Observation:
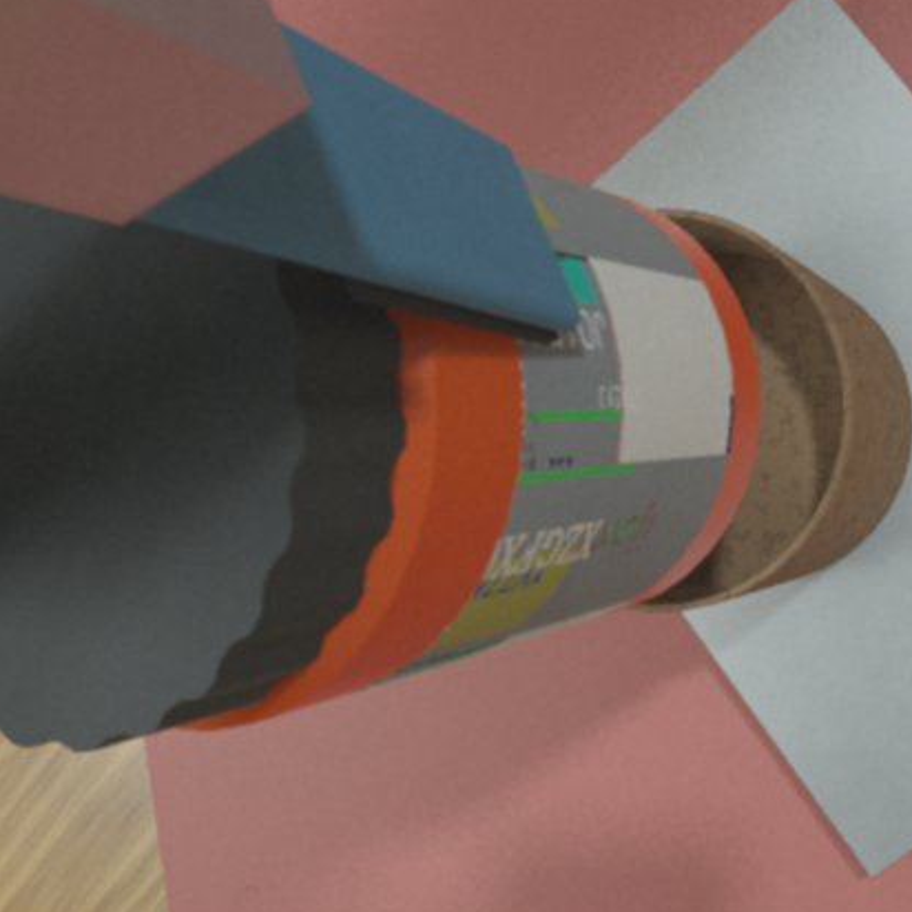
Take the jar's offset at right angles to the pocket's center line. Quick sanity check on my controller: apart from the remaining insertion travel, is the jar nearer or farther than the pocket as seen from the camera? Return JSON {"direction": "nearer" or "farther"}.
{"direction": "farther"}
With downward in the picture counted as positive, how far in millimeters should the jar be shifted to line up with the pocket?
-0.9 mm
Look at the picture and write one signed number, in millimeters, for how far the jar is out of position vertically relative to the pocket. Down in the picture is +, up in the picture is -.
+0.9 mm
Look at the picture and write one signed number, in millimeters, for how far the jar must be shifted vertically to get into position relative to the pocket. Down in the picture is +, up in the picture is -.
-0.9 mm
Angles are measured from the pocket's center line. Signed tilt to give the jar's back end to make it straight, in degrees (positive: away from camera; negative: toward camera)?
-6°
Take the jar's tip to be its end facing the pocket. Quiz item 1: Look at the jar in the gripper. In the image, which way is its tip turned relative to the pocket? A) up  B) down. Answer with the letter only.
A
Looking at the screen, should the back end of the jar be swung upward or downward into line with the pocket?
upward
